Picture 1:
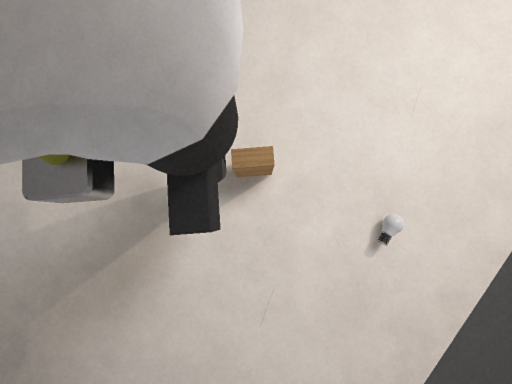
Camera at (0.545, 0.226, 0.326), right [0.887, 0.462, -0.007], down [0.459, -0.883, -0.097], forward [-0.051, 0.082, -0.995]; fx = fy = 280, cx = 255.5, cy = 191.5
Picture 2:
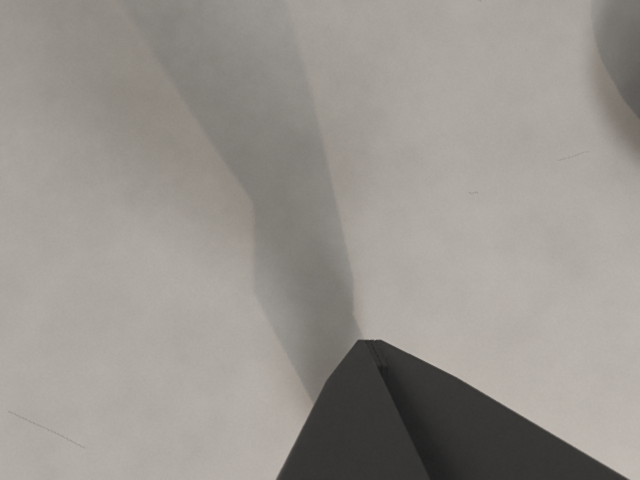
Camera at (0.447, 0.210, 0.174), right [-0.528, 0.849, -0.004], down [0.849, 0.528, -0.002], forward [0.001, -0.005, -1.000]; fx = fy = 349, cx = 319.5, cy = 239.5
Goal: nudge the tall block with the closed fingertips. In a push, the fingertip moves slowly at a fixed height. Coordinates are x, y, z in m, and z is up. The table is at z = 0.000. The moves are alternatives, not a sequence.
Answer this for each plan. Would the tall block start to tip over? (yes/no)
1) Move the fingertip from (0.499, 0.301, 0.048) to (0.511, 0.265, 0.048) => yes
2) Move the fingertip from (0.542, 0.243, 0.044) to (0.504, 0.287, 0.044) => yes
